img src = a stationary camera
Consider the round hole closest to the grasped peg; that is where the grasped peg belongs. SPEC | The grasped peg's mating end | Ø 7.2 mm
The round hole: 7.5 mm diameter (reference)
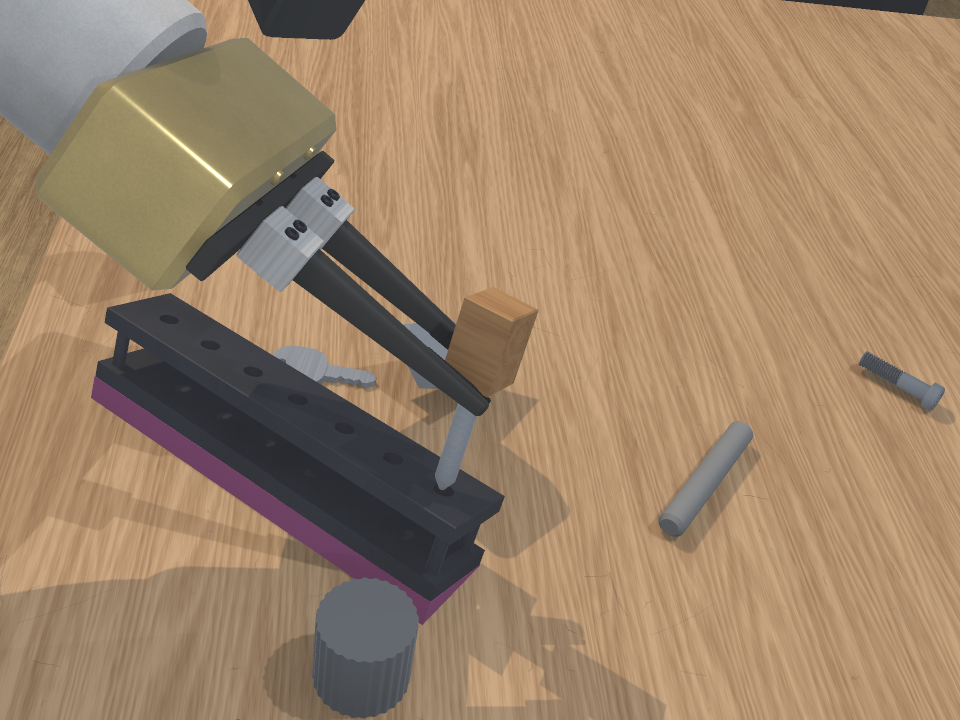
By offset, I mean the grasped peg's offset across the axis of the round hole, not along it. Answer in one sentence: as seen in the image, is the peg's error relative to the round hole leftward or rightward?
Its error is leftward.

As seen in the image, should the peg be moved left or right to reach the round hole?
Right

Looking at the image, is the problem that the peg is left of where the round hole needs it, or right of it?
It's left of it.

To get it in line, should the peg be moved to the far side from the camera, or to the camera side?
To the far side from the camera, 1.8 mm.

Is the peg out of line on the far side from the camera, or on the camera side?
On the camera side, 1.8 mm.
